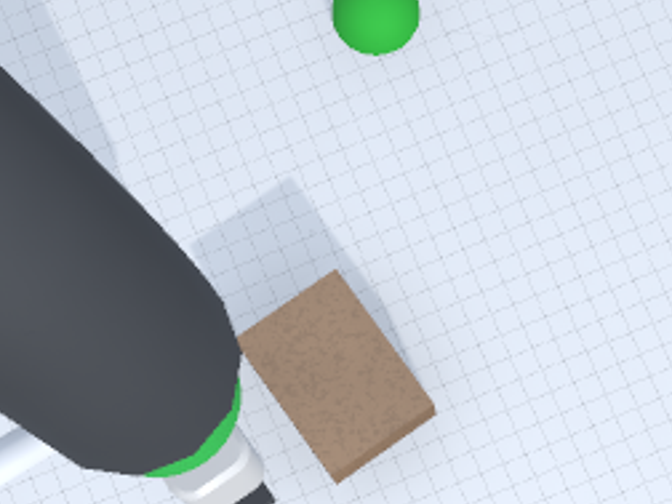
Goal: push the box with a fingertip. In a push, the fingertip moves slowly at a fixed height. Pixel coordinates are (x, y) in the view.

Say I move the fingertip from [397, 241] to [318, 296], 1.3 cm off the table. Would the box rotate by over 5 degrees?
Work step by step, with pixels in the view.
In the view, it goes mostly left.
The center of mass is at [336, 377].
The push's line passes above the center of mass.
Pushing left, above the center of mass, turns it counterclockwise.
Answer: Yes
